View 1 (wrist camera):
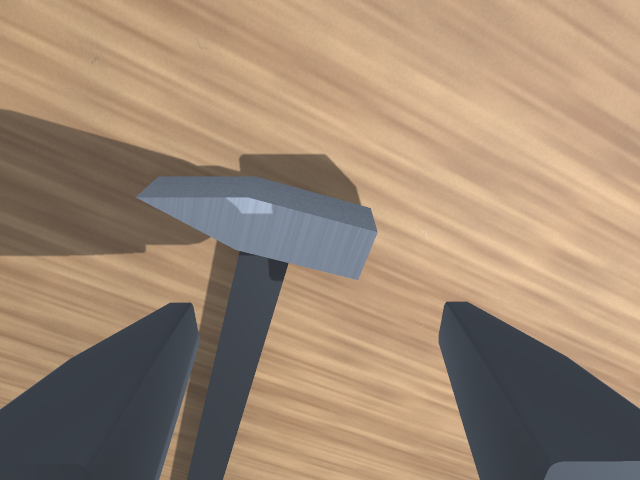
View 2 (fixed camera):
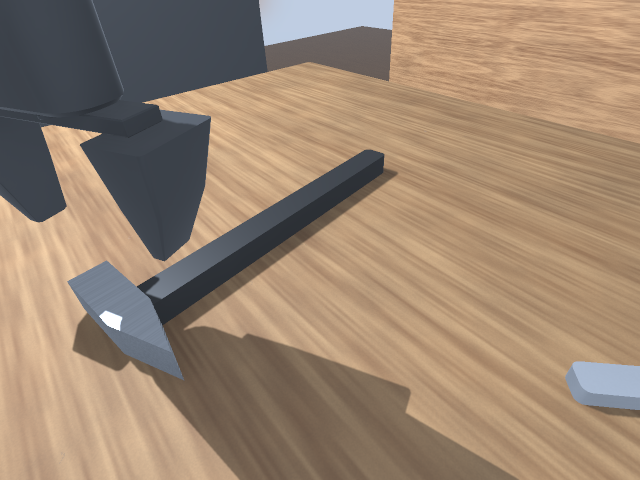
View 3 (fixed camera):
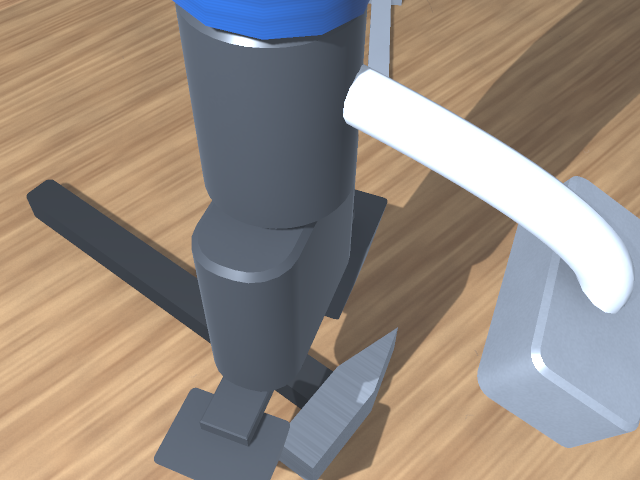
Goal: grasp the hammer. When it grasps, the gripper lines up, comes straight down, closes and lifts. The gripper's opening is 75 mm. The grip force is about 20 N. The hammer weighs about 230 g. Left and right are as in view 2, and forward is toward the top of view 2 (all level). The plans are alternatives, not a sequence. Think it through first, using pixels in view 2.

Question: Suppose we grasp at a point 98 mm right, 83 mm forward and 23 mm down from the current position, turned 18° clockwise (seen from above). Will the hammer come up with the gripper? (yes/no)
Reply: Open fingertips: (277, 164) and (359, 197)
Their height above the table: 22 mm
Way in: clear.
Between the pads: nothing. They close 7 mm short of it.
Answer: no

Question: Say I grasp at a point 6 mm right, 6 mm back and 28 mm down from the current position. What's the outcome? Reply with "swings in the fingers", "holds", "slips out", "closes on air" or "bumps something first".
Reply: Open fingertips: (83, 264) and (192, 302)
Their height above the table: 16 mm
Way in: clear.
The fingers overlap it by 4 mm from their tips.
They meet a corner or a slope.
That's too steep for friction to hold.
Answer: slips out

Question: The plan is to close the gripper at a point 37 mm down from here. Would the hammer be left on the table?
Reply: Open fingertips: (84, 269) and (188, 305)
Their height above the table: 7 mm
Way in: clear.
The fingers overlap it by 13 mm from their tips.
Width at the pads: 48 mm
Once gripped, the pads press on it about 10° from head-on.
Weight: about 230 g
Center of mass: (154, 295), 11 mm horizontally from the middle of where it's gripped
The pads can hold that.
Answer: No

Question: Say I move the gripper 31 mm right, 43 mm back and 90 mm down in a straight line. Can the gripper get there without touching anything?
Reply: Path of the gripper's tip: (106, 230) to (194, 414)
Height above the table: 44 mm to -46 mm
After 40 mm, a finger hits the hammer at (72, 289).
Answer: No.
